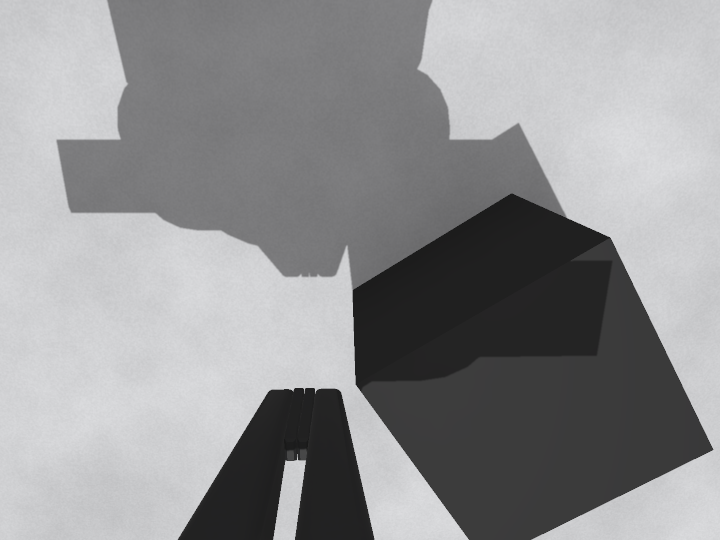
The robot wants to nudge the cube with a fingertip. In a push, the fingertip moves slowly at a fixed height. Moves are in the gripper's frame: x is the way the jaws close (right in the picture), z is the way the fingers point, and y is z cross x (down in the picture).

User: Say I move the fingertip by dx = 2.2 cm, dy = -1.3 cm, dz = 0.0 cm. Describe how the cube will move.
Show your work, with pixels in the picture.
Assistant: The push goes from (304, 396) to (402, 342).
In the picture, it goes mostly right.
The center of mass is at (500, 355). Projected to the push's height, it's at (525, 394).
The push's line passes above the center of mass.
Pushing right, above the center of mass, turns it clockwise.
Answer: It slides, and turns clockwise by about 20° (seen from above).

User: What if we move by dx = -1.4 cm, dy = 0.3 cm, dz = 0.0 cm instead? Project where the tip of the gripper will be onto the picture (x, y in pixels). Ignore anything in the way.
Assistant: (242, 408)
